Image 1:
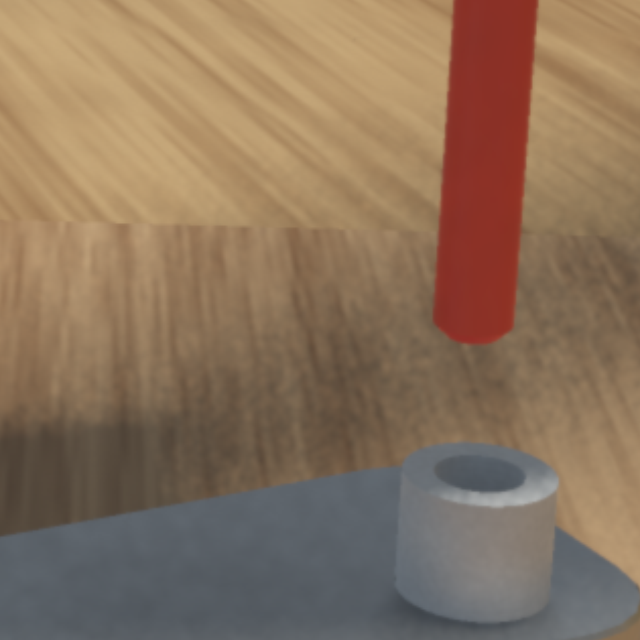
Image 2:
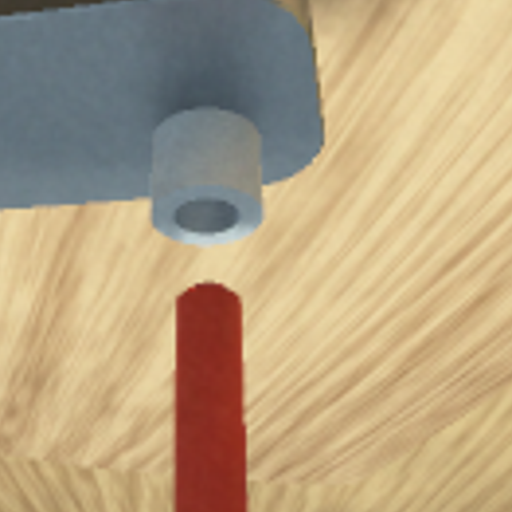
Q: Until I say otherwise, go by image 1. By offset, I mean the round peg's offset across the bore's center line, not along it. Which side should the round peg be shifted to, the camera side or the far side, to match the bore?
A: The camera side, 3 mm.
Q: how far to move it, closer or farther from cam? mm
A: closer, 3 mm
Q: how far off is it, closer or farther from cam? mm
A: farther, 3 mm
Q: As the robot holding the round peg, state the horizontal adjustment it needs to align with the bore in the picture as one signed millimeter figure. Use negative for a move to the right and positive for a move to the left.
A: -2 mm
